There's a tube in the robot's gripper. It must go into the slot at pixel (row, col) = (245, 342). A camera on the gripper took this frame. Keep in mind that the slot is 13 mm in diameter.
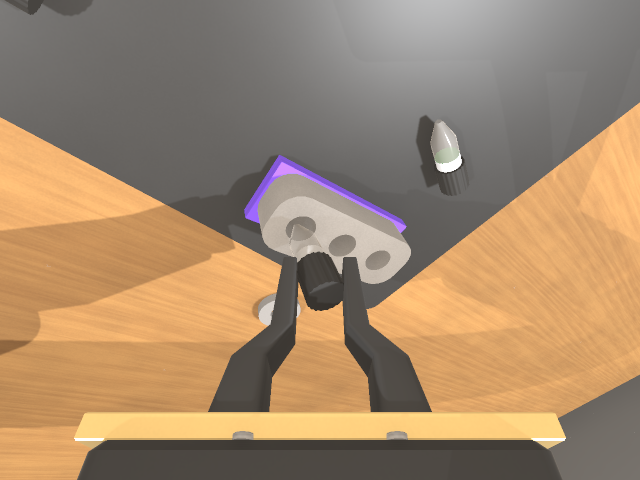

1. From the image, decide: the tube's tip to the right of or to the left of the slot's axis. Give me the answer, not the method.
left

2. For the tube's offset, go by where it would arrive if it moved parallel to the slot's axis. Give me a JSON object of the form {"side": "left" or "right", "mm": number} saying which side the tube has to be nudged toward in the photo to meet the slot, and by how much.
{"side": "right", "mm": 15}

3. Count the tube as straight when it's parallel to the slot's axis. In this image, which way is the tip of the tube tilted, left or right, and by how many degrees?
Left, 3.6 degrees

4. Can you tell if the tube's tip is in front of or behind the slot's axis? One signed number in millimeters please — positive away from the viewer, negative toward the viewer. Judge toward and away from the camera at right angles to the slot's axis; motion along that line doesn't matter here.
-21

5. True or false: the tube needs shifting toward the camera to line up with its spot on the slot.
False

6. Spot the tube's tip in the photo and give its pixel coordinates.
(296, 226)

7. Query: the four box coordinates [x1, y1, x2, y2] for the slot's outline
[328, 234, 356, 256]

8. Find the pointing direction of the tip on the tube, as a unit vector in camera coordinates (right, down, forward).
[-0.30, -0.62, 0.72]

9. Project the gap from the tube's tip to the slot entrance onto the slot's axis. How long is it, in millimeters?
2 mm

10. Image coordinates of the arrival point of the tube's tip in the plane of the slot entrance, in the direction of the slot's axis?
(295, 224)
